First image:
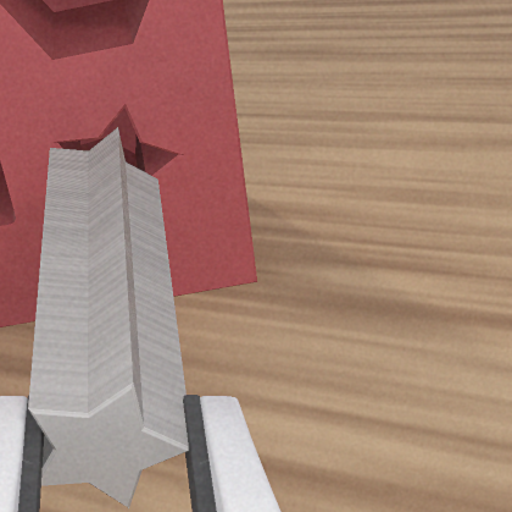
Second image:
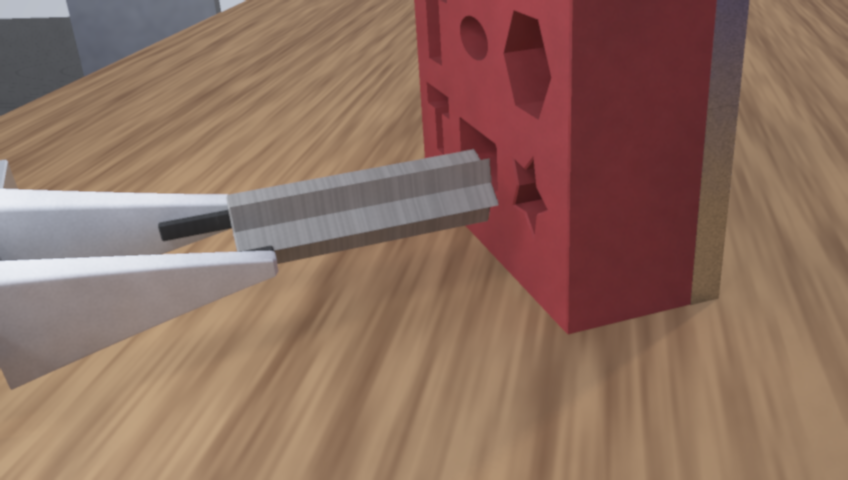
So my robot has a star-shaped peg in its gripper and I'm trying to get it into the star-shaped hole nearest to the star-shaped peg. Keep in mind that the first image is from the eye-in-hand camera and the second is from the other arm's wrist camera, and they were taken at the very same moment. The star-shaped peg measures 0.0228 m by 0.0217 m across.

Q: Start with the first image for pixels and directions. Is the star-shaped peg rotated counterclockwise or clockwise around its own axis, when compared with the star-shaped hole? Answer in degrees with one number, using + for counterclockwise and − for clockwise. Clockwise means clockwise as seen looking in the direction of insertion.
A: -11.2
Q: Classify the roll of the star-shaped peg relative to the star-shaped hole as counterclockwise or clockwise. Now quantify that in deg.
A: 11.2° clockwise
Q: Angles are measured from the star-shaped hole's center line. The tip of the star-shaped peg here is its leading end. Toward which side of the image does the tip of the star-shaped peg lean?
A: Right
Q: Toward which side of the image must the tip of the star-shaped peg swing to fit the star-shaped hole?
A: Left
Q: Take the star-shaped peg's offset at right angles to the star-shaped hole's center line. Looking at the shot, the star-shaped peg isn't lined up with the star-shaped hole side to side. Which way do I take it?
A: Right
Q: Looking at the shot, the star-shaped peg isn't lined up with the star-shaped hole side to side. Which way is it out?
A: Left
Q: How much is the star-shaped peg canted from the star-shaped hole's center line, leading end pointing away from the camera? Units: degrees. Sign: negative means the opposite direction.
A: -1.3
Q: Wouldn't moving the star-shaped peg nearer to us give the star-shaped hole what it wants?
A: No
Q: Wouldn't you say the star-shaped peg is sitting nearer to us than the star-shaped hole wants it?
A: Yes
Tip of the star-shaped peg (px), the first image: (98, 178)
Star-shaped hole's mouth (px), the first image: (116, 167)
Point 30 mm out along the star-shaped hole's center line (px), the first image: (123, 236)
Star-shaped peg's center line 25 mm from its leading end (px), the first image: (99, 243)
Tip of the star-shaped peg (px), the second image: (485, 184)
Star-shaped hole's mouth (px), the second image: (527, 194)
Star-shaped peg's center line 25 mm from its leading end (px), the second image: (408, 199)
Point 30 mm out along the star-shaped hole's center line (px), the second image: (436, 211)
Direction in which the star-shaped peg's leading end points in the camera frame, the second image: [0.95, -0.20, 0.22]
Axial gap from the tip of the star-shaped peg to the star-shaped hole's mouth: 13 mm
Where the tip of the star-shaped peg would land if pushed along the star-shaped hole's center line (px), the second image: (522, 177)
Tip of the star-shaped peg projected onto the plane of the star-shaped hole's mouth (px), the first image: (96, 152)
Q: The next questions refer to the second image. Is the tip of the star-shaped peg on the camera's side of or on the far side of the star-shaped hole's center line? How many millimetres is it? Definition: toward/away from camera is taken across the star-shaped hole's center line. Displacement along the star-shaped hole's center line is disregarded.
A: 1 mm to the far side
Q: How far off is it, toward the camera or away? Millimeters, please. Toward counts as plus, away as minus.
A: -1 mm
